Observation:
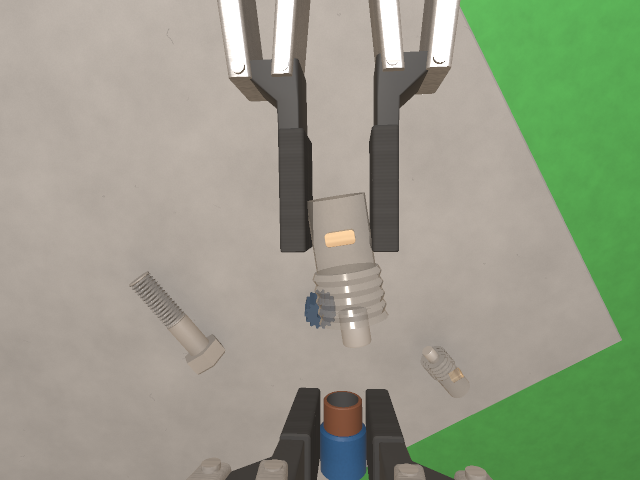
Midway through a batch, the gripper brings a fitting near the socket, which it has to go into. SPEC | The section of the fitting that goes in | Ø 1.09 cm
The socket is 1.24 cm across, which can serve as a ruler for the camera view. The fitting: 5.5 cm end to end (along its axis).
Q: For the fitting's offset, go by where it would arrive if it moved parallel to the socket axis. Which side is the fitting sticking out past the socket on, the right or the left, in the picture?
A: right
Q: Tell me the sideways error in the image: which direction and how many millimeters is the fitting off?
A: Right, 5.8 mm
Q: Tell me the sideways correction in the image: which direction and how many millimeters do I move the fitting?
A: Left, 5.8 mm
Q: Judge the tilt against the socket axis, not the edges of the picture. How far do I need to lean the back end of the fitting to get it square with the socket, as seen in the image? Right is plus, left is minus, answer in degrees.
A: 8°
